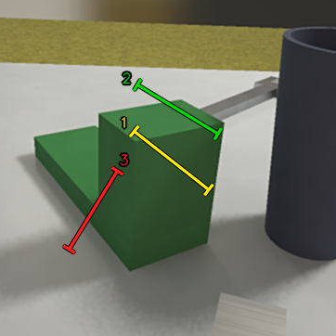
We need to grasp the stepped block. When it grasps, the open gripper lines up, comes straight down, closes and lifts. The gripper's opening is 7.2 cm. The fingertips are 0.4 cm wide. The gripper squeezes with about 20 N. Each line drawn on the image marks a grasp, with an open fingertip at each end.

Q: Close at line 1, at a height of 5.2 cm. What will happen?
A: It's held firmly, and lifts cleanly.
